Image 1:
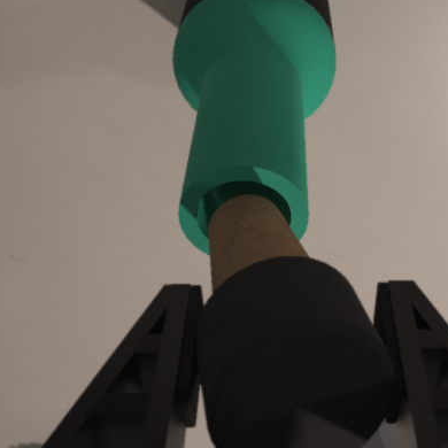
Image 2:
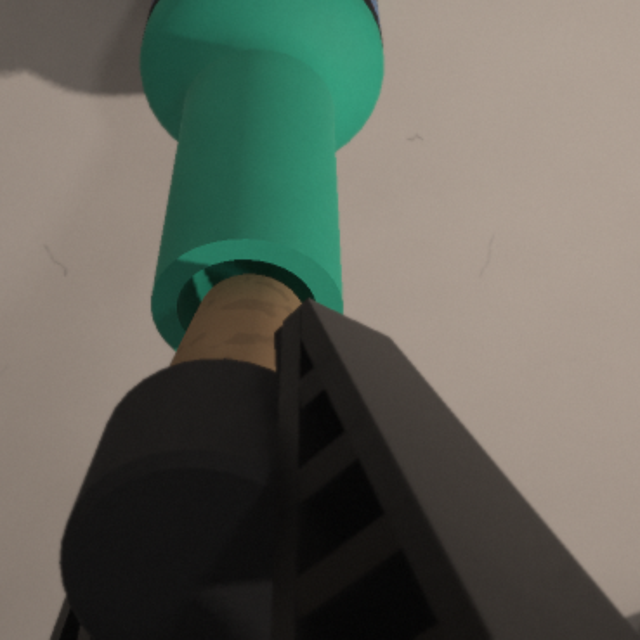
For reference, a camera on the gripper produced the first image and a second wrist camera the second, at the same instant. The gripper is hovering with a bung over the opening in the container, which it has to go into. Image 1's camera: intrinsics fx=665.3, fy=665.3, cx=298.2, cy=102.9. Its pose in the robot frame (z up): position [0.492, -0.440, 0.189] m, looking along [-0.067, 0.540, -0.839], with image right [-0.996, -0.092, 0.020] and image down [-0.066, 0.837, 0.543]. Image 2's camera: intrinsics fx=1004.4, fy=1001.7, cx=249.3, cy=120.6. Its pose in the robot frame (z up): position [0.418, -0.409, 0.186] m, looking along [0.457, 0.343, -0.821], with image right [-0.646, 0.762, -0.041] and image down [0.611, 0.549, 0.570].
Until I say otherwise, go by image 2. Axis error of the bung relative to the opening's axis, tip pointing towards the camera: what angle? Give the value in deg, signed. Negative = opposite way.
-17.8
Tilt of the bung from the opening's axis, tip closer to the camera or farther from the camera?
Farther
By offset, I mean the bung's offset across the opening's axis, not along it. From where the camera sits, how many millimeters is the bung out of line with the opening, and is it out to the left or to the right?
0.8 mm, to the right
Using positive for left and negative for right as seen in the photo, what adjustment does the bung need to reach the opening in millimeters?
+0.8 mm
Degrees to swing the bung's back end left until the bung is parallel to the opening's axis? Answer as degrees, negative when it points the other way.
-3.9
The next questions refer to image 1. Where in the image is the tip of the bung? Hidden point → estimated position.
(245, 228)
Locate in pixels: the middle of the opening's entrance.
(243, 217)
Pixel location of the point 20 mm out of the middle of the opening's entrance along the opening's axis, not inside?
(237, 300)
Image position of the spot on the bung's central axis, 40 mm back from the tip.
(295, 377)
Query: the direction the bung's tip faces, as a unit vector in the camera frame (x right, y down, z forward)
[-0.24, -0.33, 0.91]
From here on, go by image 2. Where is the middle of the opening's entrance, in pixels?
(246, 311)
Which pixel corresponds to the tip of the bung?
(252, 325)
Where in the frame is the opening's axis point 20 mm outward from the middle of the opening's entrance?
(239, 439)
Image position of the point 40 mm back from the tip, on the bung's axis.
(210, 539)
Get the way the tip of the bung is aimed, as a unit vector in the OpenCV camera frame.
[0.10, -0.29, 0.95]
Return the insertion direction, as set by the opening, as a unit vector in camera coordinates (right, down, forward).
[0.04, -0.57, 0.82]
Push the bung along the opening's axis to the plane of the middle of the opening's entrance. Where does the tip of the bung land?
(252, 311)
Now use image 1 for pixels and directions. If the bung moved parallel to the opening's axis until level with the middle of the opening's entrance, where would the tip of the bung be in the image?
(246, 219)
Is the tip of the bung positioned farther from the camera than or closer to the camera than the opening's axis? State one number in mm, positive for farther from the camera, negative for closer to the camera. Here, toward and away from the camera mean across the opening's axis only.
+0.6
